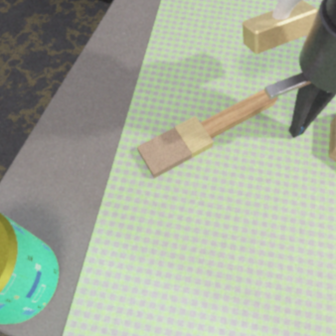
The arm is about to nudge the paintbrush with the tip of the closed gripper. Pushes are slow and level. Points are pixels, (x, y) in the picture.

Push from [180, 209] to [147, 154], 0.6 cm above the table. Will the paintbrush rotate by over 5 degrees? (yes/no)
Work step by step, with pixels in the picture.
In the picture, it goes mostly up.
The center of mass is at [203, 131].
The push's line passes left of the center of mass.
Pushing up, left of the center of mass, turns it clockwise.
Answer: yes
